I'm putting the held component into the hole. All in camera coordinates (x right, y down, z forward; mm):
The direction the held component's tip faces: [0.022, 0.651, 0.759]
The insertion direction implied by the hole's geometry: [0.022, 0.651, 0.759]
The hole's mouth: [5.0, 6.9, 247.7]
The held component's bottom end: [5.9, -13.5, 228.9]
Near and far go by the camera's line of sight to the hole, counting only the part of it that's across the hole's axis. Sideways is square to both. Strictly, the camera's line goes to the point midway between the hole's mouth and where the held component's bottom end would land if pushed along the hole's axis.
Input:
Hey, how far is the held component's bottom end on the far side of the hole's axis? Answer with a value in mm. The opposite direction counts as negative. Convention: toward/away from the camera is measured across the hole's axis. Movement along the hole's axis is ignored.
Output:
3.2

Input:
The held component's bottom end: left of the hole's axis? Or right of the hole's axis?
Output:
right

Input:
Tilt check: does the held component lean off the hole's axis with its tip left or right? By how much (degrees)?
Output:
0°
